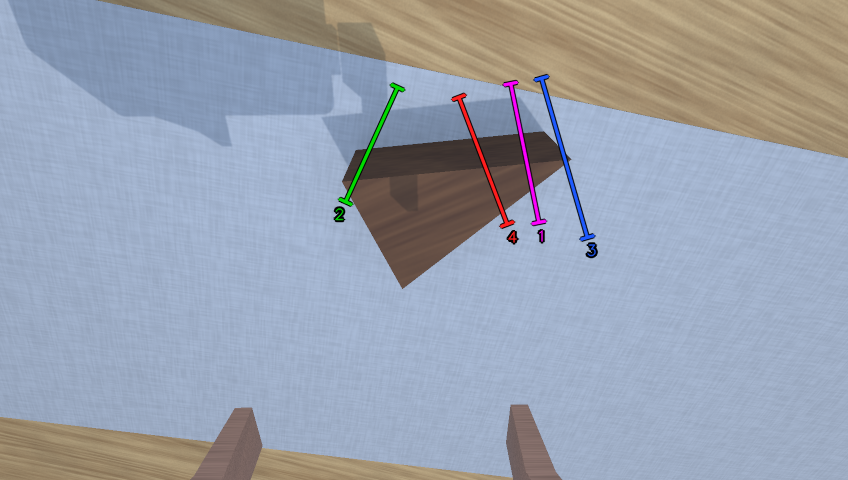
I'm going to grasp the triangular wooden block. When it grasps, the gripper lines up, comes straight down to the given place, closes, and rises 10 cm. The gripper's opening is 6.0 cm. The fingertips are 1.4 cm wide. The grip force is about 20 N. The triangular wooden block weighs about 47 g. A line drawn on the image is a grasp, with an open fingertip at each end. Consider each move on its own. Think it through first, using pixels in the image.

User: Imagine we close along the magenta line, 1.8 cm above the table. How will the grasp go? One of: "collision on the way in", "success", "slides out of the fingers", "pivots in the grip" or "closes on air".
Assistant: Open fingertips: (510, 83) and (538, 222)
Way in: clear.
The fingers overlap it by 2.2 cm from their tips.
Width at the pads: 1.2 cm
Once gripped, the pads press on it about 20° from head-on.
Weight: about 47 g
Center of mass: (434, 194), 3.9 cm horizontally from the middle of where it's gripped
The pads can hold that.
Answer: success

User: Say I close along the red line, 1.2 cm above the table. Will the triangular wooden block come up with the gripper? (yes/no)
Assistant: Open fingertips: (458, 97) and (507, 224)
Way in: clear.
The fingers overlap it by 2.7 cm from their tips.
Width at the pads: 2.2 cm
Once gripped, the pads press on it about 20° from head-on.
Weight: about 47 g
Center of mass: (434, 194), 2.3 cm horizontally from the middle of where it's gripped
The pads can hold that.
Answer: yes
